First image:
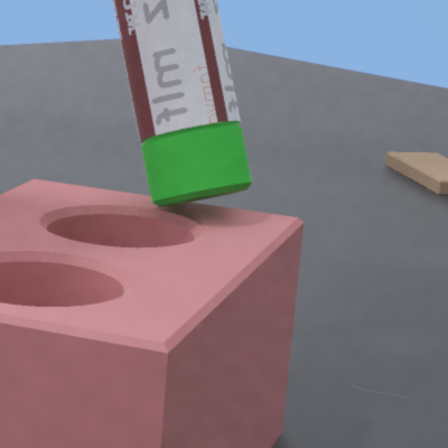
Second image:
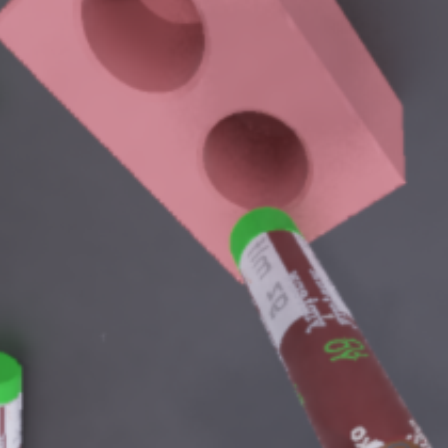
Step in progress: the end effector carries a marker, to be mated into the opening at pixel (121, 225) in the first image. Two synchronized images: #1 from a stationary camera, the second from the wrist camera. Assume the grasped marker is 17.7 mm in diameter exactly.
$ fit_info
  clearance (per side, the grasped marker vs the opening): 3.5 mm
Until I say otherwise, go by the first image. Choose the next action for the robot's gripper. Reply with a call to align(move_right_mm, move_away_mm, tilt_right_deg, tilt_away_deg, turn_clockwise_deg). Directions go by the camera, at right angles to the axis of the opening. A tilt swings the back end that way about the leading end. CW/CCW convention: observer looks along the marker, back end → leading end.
align(-13.5, -10.8, 15, -16, 0)
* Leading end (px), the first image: (203, 198)
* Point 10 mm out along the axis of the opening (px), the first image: (125, 166)
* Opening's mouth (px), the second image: (255, 166)
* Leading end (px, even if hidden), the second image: (262, 238)
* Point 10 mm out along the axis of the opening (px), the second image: (250, 190)
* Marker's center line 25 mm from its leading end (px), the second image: (292, 294)
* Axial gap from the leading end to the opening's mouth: 0.31 cm
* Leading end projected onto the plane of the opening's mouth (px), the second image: (264, 231)
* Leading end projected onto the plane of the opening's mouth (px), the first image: (201, 215)
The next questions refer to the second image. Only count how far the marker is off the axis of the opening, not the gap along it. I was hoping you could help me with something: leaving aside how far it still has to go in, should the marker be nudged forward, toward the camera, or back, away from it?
forward
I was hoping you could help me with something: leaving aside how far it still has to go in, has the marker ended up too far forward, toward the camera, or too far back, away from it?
back
